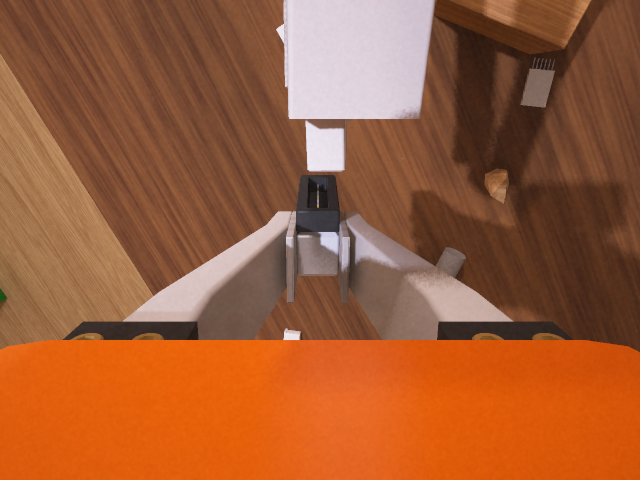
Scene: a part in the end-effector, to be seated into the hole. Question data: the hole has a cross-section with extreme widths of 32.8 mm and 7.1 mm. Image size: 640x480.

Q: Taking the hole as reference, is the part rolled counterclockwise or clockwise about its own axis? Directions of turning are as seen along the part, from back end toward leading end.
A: clockwise
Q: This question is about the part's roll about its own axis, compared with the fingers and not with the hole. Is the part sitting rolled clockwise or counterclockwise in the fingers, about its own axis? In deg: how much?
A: clockwise, 9°
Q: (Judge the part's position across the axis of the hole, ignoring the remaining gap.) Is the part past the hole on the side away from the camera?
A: No
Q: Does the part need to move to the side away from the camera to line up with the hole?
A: Yes
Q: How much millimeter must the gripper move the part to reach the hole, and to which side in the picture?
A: 3 mm to the left
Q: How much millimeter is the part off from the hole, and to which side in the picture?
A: 3 mm to the right
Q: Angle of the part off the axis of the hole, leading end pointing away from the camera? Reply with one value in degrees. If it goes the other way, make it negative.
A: 0
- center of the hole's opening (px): (317, 191)
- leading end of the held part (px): (330, 149)
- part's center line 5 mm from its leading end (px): (330, 125)
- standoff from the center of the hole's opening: 28 mm
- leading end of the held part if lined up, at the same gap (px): (317, 107)
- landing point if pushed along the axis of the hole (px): (329, 269)
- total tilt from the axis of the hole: 2°
